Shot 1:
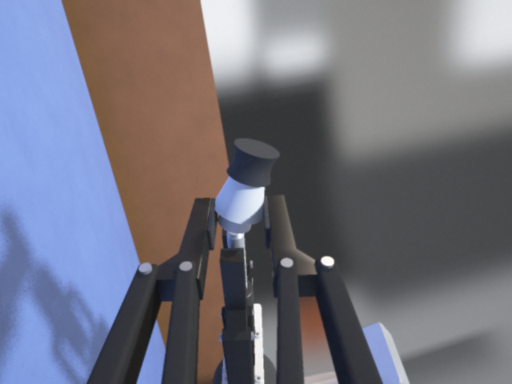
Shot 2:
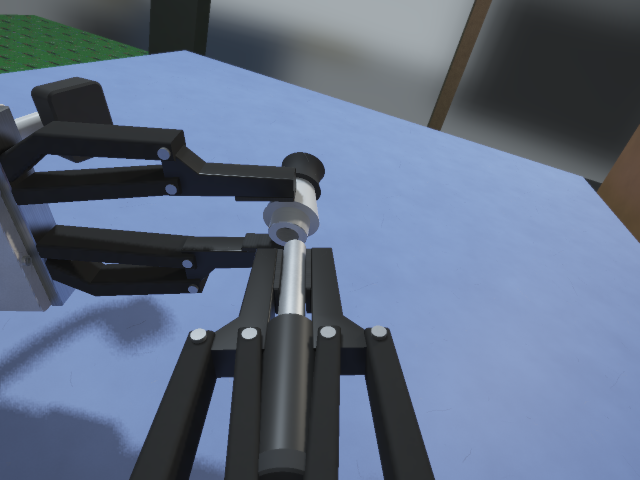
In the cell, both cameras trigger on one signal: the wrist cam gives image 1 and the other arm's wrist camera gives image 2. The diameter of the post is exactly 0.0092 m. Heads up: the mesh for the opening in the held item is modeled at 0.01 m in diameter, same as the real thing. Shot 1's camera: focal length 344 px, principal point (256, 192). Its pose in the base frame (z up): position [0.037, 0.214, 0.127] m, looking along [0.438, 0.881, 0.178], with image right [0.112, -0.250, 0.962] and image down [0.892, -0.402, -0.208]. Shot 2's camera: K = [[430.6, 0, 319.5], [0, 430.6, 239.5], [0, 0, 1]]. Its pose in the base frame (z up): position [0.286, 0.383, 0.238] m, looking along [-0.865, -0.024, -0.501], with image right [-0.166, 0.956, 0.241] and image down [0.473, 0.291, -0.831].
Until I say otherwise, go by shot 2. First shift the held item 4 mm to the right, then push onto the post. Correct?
No. Swing the held item's back end 7 deg to the left and 19 deg further from the camera, pivoting on its leading end. Then make that move, and slide it straight on.

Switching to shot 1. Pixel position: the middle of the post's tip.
(235, 231)

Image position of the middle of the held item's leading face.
(234, 223)

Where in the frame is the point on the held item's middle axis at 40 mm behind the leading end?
(255, 152)

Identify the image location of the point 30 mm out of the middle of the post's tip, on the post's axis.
(231, 185)

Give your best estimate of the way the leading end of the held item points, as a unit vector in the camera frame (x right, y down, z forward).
[-0.28, 0.86, 0.44]

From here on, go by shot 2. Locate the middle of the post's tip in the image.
(295, 246)

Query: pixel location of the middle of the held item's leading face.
(287, 235)

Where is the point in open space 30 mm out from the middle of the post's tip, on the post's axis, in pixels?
(297, 210)

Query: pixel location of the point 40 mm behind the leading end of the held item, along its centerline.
(302, 172)

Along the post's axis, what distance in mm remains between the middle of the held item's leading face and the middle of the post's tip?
9 mm

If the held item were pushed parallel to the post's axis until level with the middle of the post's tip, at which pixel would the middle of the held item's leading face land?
(286, 246)

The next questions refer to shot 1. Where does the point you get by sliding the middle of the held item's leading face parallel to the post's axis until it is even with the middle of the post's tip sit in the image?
(235, 236)

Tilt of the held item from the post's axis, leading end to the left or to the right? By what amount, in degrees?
left, 18 deg

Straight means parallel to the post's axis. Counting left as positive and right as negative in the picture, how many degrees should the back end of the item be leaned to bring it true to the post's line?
18°

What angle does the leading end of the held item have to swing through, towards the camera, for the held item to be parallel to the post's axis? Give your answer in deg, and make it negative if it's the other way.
-8

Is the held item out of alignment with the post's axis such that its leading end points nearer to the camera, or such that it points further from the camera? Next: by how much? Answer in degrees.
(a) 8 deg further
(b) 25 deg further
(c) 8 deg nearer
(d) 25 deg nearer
c
